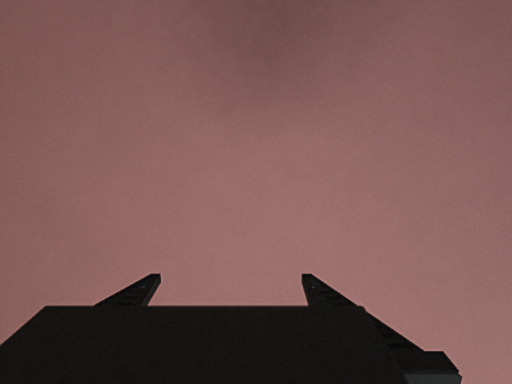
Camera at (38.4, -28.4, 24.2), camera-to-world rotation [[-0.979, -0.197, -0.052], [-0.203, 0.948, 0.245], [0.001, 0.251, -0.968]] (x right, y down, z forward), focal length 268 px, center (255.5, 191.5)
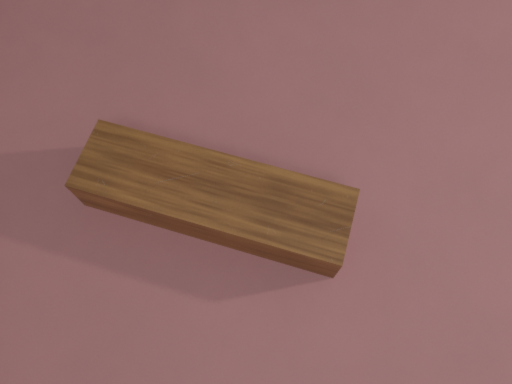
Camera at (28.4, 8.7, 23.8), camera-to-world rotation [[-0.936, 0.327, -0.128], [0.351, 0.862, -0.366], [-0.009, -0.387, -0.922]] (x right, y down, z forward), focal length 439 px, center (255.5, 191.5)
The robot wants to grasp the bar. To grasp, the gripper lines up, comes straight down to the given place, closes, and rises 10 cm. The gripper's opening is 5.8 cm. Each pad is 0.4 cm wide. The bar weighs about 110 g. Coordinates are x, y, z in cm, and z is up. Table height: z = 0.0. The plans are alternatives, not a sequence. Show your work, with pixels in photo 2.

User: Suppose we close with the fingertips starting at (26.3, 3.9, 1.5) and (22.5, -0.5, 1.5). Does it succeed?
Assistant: Open fingertips: (264, 265) and (300, 170)
Their height above the table: 1.5 cm
Way in: clear.
The fingers overlap it by 1.4 cm from their tips.
Width at the pads: 4.2 cm
Once gripped, the pads press on it head-on.
Weight: about 110 g
Center of mass: (214, 197), 3.9 cm horizontally from the middle of where it's gripped
The pads can hold that.
Answer: Yes

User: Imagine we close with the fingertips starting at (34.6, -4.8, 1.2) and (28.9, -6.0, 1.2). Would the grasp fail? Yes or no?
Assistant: Open fingertips: (73, 175) and (164, 128)
Their height above the table: 1.2 cm
Way in: clear.
The fingers overlap it by 1.6 cm from their tips.
They meet a corner or a slope.
That's too steep for friction to hold.
Answer: Yes
